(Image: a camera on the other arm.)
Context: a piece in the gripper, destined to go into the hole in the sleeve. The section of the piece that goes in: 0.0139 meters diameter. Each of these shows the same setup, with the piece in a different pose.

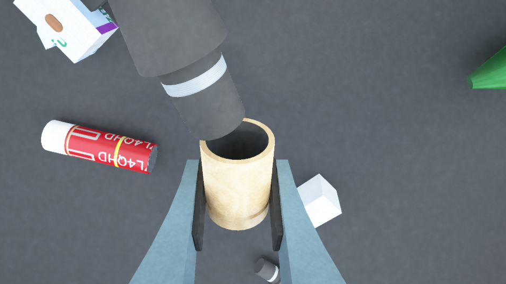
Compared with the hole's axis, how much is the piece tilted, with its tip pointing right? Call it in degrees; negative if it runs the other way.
20
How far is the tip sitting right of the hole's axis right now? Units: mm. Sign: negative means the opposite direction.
-4

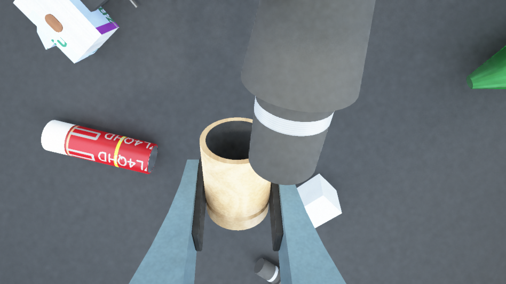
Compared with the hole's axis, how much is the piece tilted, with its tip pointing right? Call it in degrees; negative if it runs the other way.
-4
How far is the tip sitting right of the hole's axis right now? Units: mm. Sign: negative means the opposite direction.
10

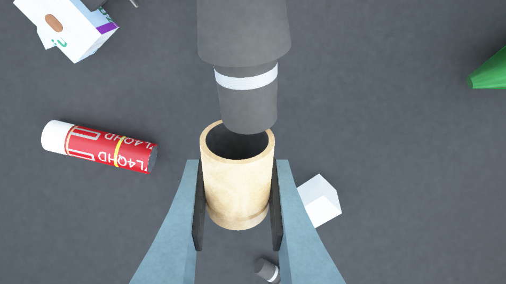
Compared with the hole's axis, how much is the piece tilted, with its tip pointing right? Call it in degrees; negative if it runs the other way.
5
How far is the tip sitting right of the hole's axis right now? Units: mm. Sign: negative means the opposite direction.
3

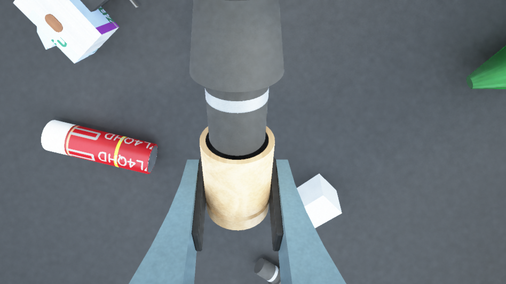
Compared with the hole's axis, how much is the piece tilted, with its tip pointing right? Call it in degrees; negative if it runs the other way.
0
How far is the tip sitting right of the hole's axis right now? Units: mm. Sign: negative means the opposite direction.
0

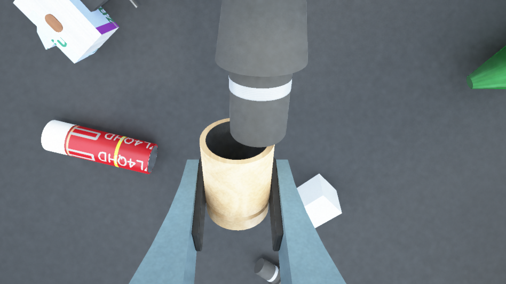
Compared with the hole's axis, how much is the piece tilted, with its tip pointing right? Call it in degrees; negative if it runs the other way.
0
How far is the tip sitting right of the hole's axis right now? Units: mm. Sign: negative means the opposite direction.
5

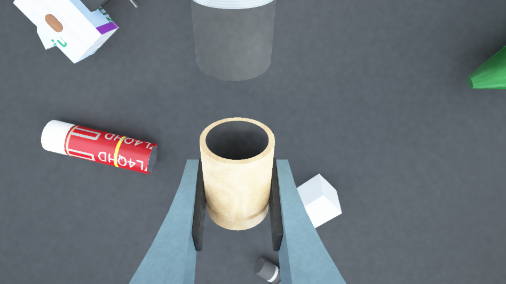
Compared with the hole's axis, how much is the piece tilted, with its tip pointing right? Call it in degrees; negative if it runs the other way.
0
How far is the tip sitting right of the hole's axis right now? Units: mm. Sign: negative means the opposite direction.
-1

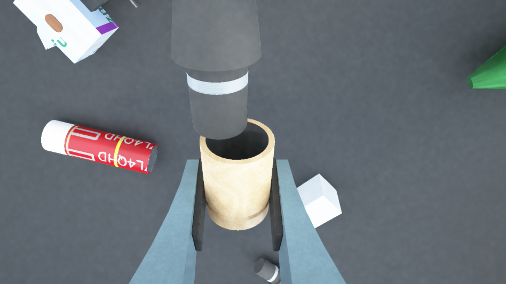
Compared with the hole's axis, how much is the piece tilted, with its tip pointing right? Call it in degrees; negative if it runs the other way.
0
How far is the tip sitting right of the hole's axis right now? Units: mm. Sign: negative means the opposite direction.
-4

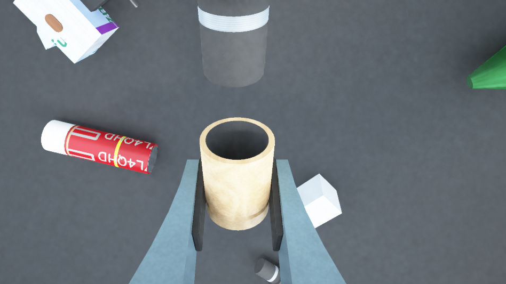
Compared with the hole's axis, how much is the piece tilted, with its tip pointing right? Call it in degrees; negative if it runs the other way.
0
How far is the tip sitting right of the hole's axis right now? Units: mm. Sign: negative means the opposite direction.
-1
